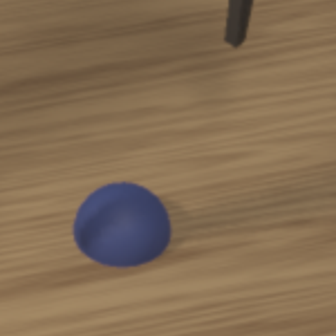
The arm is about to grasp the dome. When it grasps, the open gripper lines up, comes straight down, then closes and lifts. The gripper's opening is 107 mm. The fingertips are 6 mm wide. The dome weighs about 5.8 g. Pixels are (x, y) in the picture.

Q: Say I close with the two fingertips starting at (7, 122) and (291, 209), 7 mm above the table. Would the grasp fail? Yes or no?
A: Yes
